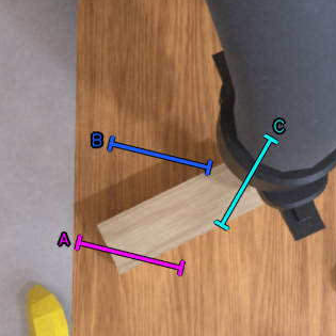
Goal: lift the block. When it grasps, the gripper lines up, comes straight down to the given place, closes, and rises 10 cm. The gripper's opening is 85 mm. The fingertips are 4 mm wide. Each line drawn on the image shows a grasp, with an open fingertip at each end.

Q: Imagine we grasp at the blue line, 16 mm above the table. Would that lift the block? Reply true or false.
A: false
